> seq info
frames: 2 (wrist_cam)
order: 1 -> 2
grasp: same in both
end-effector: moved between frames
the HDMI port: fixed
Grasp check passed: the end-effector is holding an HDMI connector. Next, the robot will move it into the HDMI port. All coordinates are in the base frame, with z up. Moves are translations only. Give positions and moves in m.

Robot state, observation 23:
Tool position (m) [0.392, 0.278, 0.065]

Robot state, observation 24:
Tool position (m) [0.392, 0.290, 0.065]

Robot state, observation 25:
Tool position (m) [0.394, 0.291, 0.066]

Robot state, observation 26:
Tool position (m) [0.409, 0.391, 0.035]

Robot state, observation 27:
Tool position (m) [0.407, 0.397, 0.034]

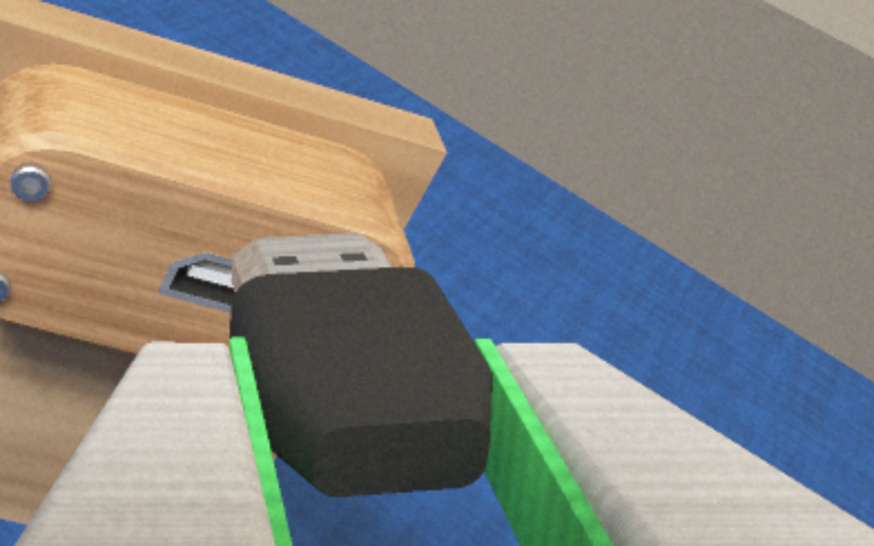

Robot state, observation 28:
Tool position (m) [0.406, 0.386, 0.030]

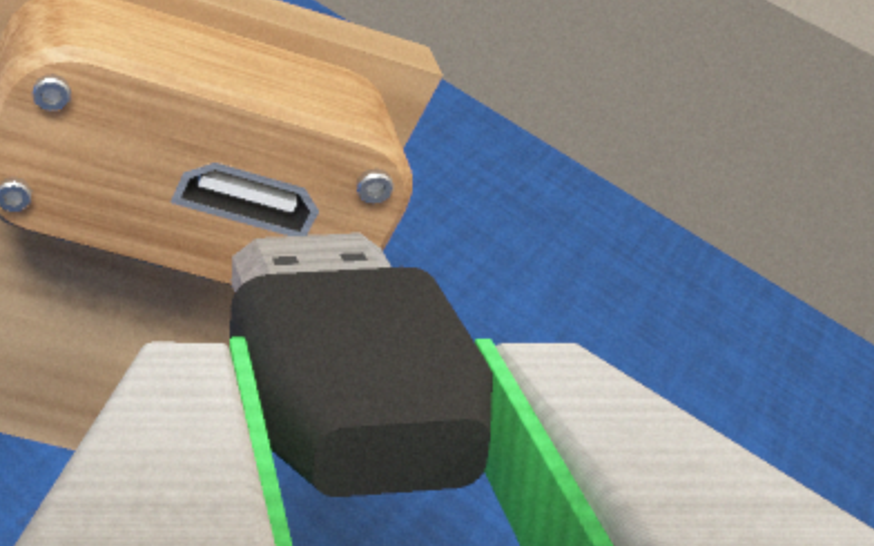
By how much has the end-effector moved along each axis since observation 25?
[0.012, 0.095, -0.036]
